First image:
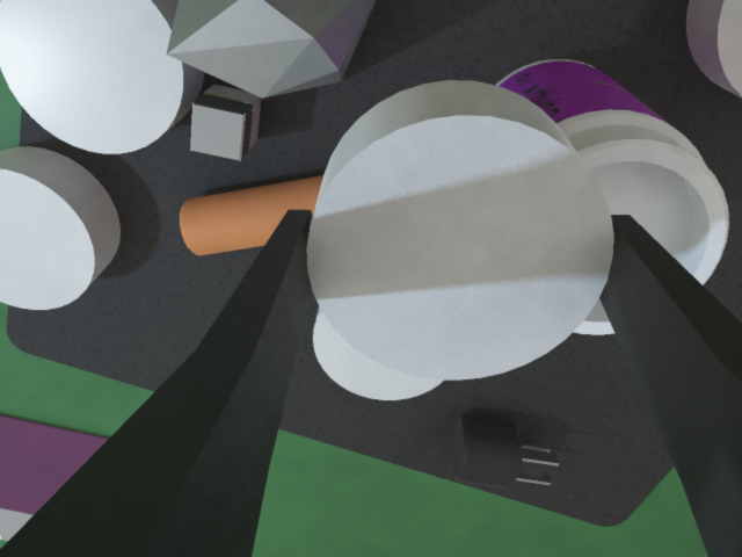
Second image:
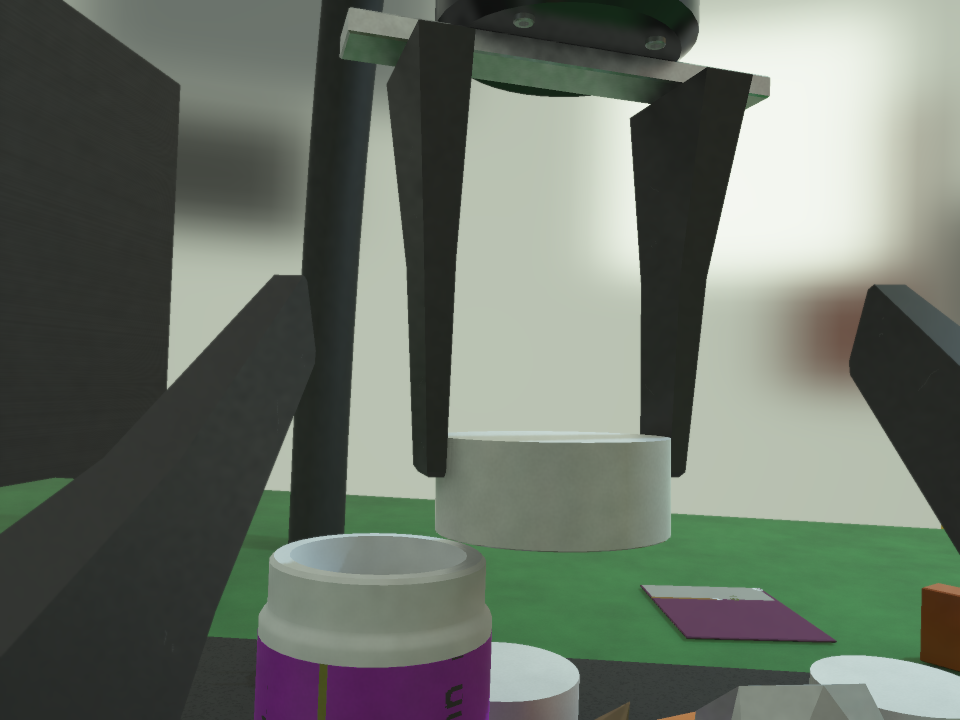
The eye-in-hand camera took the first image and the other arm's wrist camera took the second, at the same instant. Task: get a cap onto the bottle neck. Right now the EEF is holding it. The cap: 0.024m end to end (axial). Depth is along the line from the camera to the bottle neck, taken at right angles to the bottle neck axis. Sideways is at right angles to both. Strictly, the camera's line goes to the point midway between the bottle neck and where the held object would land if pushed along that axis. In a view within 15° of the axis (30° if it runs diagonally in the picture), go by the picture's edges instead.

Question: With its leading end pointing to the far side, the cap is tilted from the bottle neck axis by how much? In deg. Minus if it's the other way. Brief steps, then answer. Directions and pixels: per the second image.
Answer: Leading end at (551, 530)
20 mm back along its center line: (551, 450)
If it were straight, that would be at (554, 450)
The difference has a component of 0.2 px to the far side
At about 0.54 px/mm, that's 0.2 / 0.54 = 0.4 mm
Its rear end leans asin(0.4 / 20) = 1° that way, so its leading end points to the near side
Answer: -1

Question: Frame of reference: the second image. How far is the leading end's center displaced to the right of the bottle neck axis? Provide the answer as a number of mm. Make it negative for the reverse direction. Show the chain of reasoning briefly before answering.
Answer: Leading end at (551, 530), bottle neck at (379, 553)
Gap along the axis ≈ 7.3 mm
Pushed straight on, it lands at (550, 559)
Its miss has a component of 171.0 px right
Scale that way ≈ 3.96 px/mm
Offset = 171.0 / 3.96 = 43.2 mm
Answer: 43.2

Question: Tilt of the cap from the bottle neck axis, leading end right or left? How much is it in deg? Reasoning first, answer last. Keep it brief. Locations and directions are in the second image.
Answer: Leading end at (551, 530)
20 mm back along its center line: (551, 450)
If it were straight, that would be at (554, 450)
The difference has a component of 1.9 px left
At about 3.94 px/mm, that's 1.9 / 3.94 = 0.5 mm
Its rear end leans asin(0.5 / 20) = 1° that way, so its leading end points right
Answer: 1 degree right
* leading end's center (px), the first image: (449, 211)
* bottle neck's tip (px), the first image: (614, 247)
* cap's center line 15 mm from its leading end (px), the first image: (454, 243)
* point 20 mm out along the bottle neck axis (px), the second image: (382, 473)
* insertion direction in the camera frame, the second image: [-0.04, 1.00, -0.02]
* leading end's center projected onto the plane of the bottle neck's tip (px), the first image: (447, 198)

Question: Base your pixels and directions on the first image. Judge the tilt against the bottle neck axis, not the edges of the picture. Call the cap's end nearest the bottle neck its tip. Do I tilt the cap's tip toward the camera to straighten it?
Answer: No.

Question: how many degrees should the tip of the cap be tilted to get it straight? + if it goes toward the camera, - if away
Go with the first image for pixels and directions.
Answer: -2°
